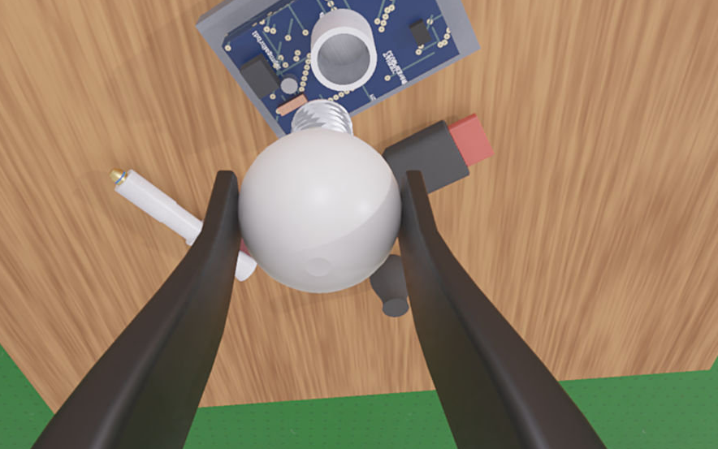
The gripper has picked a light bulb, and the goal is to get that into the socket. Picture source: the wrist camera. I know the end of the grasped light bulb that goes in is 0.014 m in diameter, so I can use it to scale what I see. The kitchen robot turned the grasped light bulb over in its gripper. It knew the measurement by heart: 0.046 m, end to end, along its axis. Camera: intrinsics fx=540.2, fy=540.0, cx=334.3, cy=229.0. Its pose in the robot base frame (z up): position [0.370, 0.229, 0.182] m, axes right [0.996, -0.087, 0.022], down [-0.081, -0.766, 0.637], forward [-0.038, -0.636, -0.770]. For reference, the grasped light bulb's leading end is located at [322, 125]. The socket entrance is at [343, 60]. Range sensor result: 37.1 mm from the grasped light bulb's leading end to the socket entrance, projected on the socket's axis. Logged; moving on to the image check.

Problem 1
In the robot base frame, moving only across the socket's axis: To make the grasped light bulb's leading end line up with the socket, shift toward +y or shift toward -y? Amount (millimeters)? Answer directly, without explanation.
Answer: 0 mm
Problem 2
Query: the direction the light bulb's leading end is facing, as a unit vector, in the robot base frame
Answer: [0.02, 0.00, -1.00]
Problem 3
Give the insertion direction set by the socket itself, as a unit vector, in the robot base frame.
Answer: [0.00, 0.00, -1.00]
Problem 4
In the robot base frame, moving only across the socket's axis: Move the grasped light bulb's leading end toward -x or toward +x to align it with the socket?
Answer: +x
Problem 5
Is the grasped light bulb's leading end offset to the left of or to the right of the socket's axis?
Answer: left
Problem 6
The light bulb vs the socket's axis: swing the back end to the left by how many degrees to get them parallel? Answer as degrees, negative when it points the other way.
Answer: -0.9
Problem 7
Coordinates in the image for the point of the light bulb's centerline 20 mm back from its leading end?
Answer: [320, 175]
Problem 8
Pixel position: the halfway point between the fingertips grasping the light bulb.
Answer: [319, 200]
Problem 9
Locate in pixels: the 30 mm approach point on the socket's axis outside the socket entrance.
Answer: [348, 110]
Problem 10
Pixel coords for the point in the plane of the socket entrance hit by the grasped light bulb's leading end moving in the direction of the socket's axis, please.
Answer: [321, 60]
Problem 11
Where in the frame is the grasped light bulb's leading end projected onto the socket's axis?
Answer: [349, 124]
